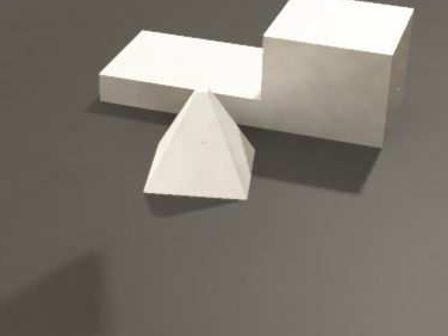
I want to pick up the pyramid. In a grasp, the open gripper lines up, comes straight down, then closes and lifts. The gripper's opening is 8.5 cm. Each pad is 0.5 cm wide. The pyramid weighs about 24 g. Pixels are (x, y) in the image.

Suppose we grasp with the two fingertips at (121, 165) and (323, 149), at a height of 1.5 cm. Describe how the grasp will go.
It slips out as the fingers close.
